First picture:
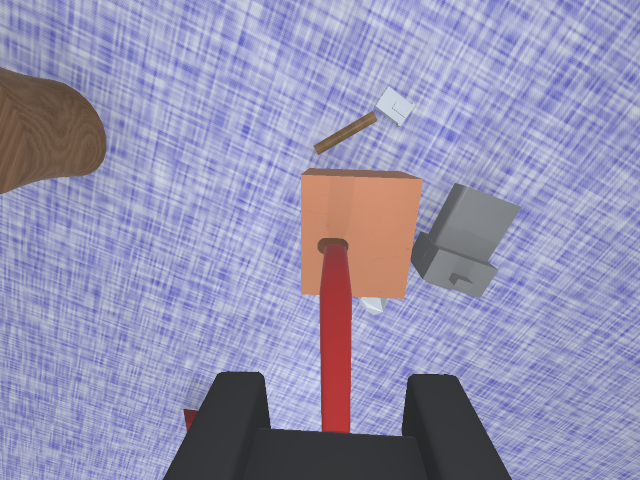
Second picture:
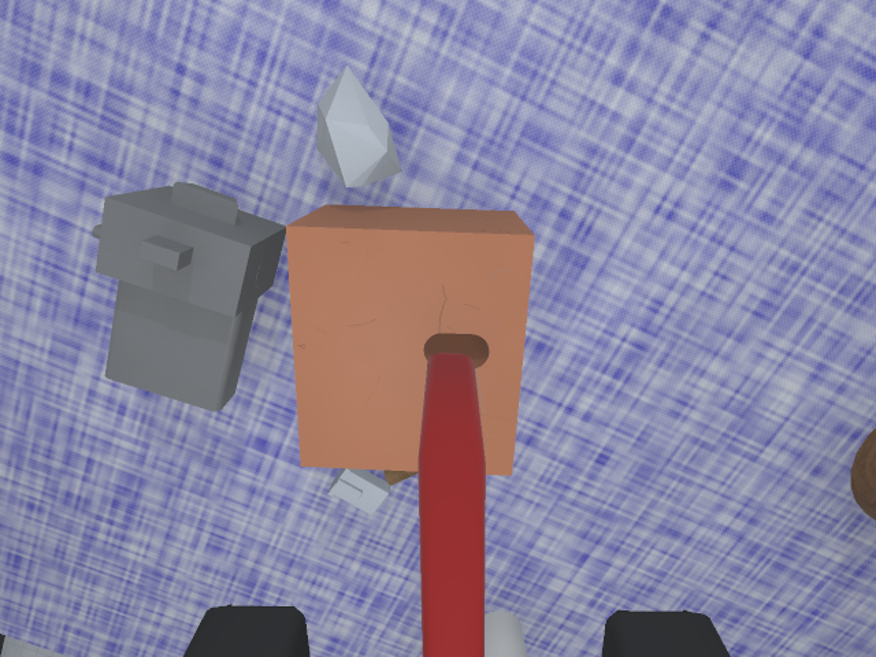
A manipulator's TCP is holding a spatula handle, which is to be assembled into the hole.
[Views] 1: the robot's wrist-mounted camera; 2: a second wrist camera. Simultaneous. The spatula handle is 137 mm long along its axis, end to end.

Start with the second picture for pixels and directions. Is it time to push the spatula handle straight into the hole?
Yes. It's lined up and straight, so slide it straight in.
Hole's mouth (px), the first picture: (332, 246)
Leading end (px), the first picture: (335, 246)
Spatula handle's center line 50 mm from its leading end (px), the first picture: (335, 297)
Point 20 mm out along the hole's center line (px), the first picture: (332, 261)
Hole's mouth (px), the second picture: (456, 351)
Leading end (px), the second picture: (450, 357)
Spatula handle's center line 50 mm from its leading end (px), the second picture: (451, 467)
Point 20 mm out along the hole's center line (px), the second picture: (457, 383)
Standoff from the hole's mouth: 0.3 cm
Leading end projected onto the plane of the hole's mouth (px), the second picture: (450, 354)
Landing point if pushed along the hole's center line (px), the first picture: (335, 245)
